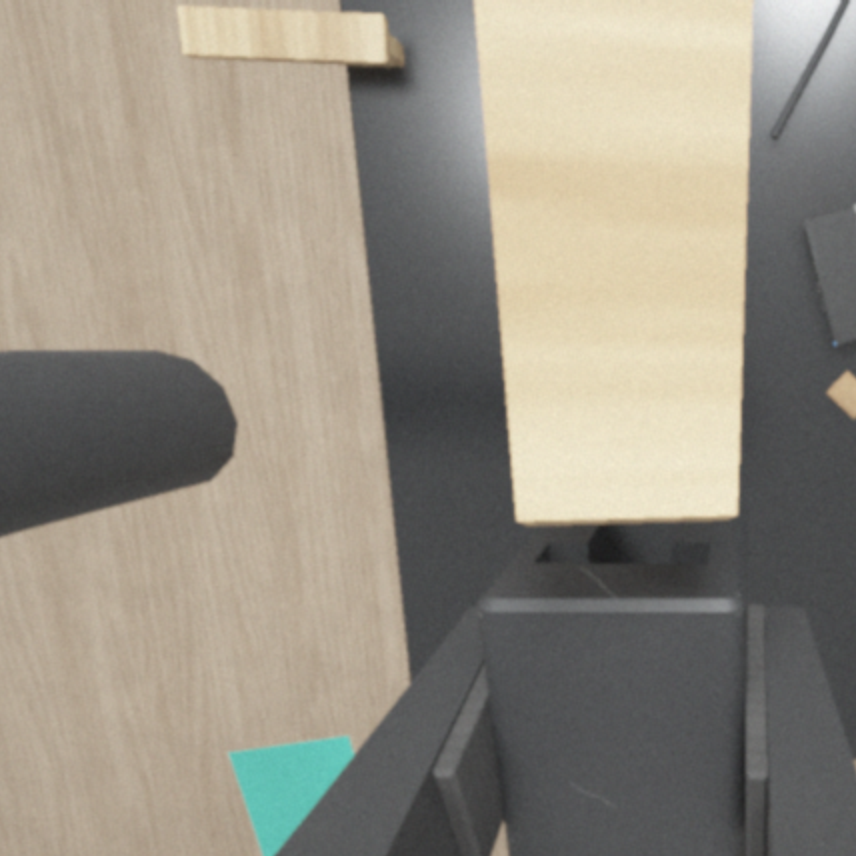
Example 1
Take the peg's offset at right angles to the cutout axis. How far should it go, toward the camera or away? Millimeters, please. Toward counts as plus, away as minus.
-20.5 mm
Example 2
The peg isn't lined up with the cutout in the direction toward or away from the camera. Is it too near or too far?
Too near
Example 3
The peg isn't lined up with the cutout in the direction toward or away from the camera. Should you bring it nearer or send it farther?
Farther
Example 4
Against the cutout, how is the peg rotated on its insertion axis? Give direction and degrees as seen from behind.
Anticlockwise 10°
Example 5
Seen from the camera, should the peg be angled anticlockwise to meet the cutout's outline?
No
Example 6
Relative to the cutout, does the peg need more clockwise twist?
Yes.
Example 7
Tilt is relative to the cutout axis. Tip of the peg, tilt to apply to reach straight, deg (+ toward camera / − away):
3°
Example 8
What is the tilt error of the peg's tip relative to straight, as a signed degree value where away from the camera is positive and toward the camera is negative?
+3°
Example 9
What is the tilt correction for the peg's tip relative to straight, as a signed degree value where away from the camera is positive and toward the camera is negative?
-3°
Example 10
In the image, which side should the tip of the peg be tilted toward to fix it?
Right
